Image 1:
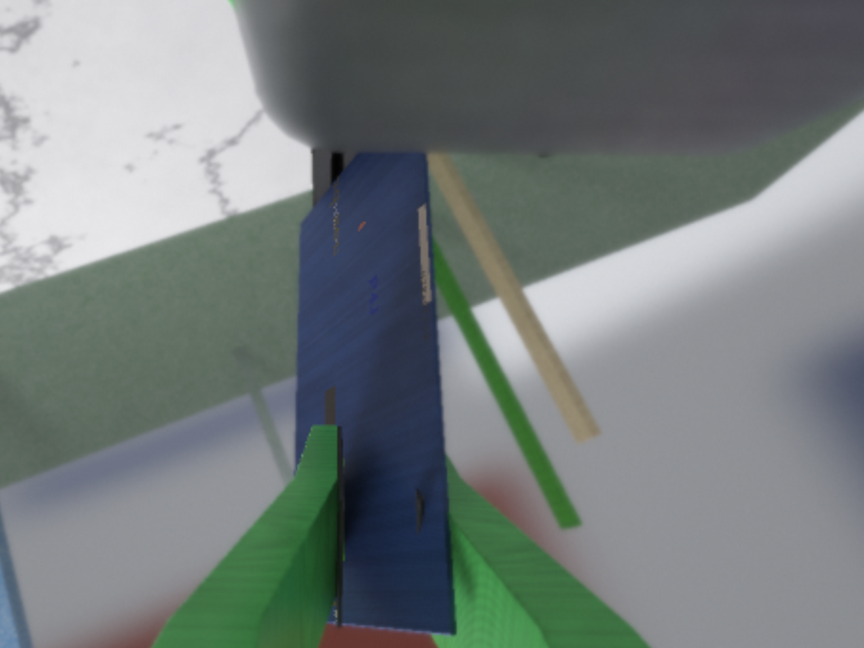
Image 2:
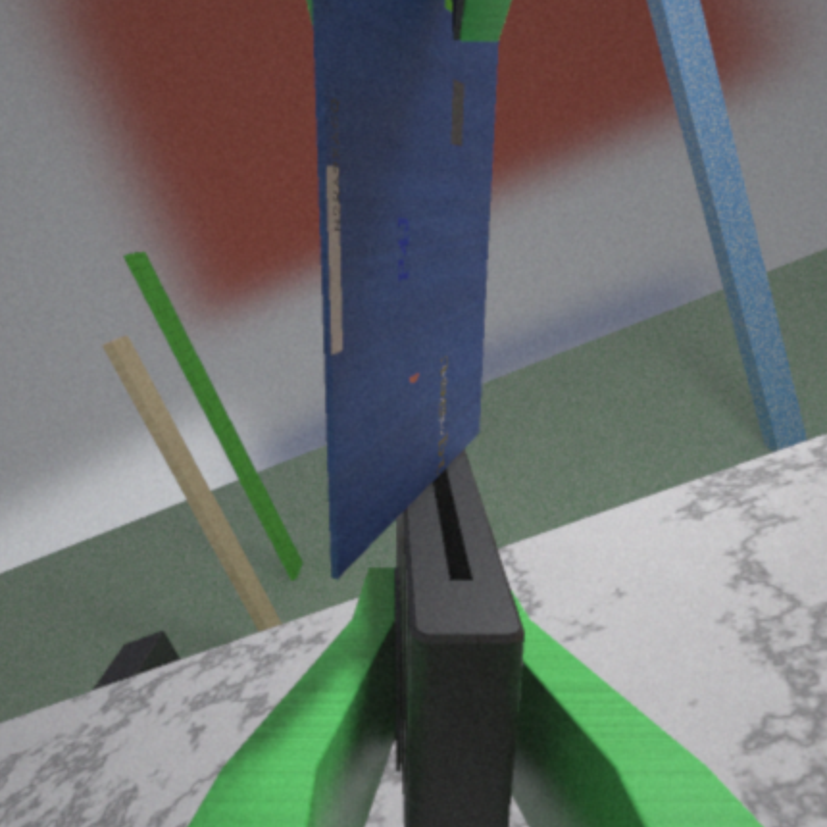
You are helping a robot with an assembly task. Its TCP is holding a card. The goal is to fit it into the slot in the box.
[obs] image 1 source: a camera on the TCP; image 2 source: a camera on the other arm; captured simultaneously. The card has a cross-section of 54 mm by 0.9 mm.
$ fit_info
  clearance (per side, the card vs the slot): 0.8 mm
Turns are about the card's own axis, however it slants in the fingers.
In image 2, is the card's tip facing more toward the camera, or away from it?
Away
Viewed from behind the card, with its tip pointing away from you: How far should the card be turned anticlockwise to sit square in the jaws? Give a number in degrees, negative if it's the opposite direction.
24
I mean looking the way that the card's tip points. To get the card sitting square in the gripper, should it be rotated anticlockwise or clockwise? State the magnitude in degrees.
24 deg anticlockwise
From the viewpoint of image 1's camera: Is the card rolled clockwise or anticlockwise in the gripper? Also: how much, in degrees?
24 deg clockwise
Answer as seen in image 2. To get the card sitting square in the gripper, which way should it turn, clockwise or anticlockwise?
Anticlockwise
